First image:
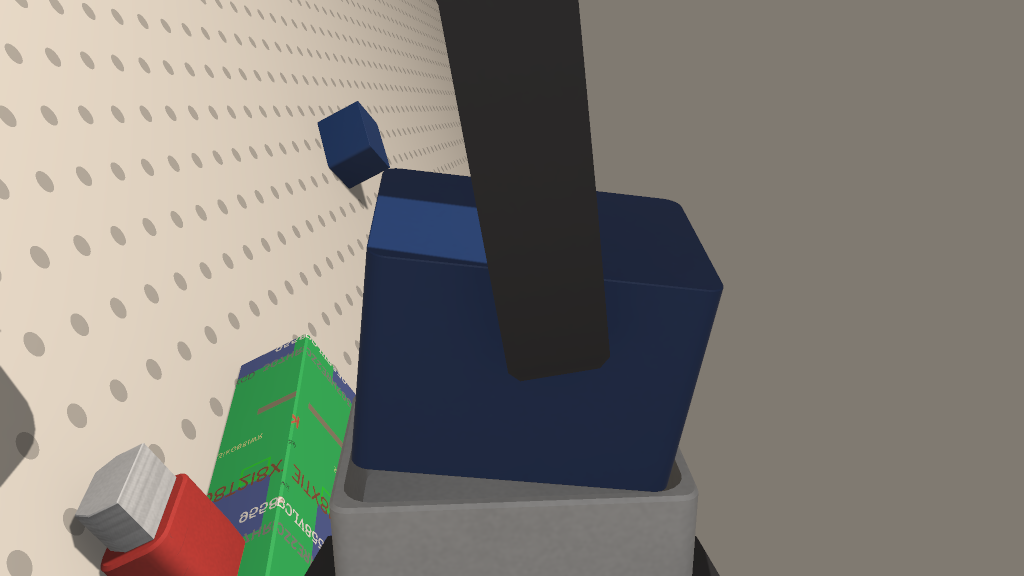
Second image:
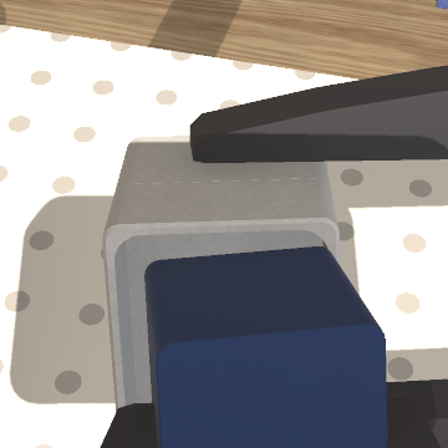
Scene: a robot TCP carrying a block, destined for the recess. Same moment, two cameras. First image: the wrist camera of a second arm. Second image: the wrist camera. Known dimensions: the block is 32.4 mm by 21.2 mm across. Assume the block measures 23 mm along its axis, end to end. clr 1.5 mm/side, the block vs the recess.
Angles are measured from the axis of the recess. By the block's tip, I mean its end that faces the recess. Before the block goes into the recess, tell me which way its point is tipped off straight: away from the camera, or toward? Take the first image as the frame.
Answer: Away
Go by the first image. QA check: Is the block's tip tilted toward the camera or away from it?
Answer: The tip is tilted 7° away from the camera.
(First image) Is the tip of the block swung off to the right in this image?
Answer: No.
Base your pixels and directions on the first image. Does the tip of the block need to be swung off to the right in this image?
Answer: Yes.
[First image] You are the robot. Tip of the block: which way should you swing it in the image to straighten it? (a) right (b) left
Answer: a
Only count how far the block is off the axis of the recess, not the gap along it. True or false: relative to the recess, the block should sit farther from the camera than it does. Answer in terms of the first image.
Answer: True
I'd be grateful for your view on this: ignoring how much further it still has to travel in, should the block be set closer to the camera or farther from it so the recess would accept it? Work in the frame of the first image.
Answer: farther
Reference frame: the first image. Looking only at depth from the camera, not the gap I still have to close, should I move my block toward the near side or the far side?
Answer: Toward the far side.
